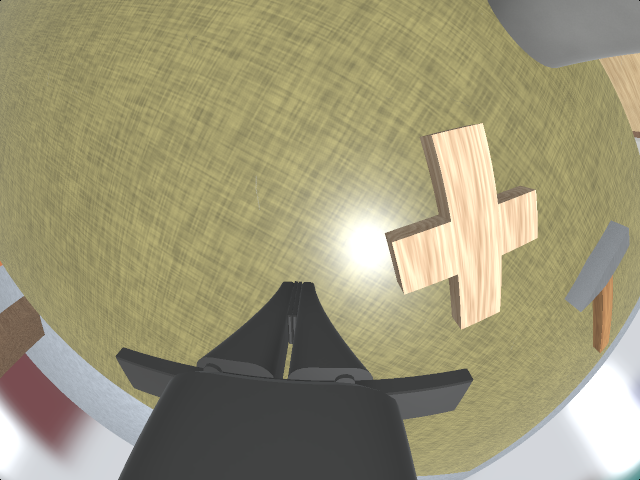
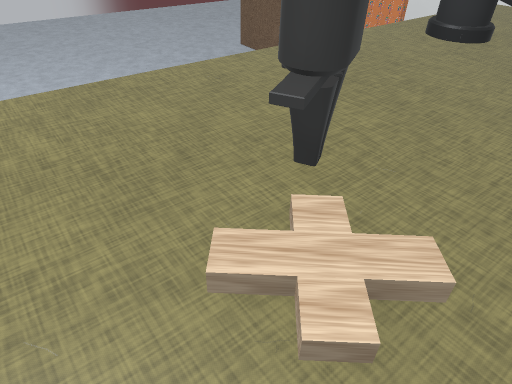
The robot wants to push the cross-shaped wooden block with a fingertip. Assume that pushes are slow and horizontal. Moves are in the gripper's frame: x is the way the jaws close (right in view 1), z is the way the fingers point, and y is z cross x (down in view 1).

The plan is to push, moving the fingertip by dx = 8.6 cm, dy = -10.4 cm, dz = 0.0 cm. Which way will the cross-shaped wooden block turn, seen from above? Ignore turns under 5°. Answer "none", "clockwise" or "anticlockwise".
clockwise

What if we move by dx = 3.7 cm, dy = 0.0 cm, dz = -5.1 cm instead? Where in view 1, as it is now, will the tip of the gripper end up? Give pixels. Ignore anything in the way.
(398, 372)
